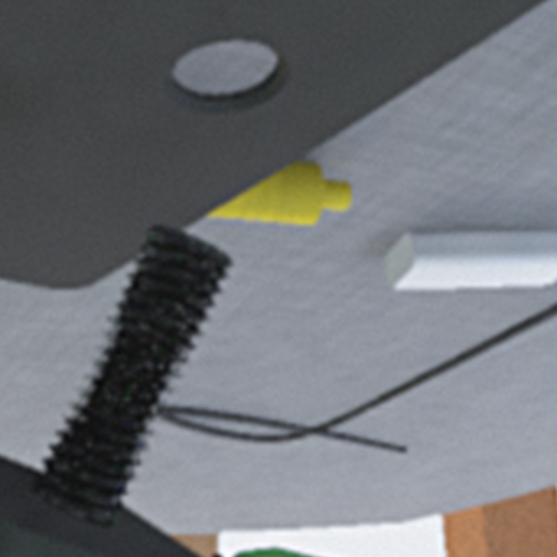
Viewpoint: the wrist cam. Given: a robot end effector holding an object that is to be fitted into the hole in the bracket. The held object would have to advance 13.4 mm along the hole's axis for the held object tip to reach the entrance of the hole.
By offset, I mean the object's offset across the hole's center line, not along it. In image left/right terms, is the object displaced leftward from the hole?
Yes
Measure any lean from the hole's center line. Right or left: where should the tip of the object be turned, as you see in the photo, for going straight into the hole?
left
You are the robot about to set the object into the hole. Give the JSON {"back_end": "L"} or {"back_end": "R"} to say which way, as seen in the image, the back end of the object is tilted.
{"back_end": "L"}
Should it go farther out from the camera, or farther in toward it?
Farther in toward the camera, 3.2 mm.
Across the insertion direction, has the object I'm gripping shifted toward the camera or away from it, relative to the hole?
It has shifted away from the camera.
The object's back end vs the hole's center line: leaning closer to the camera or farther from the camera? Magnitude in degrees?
farther, 11°
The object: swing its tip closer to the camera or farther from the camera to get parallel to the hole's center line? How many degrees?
farther, 11°
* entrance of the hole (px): (227, 79)
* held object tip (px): (192, 243)
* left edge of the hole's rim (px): (174, 86)
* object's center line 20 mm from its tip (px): (90, 465)
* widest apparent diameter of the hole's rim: 106 px
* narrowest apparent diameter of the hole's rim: 59 px
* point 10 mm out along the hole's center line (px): (243, 182)
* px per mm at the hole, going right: 11.5
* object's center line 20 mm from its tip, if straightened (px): (212, 486)
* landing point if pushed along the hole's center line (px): (176, 106)
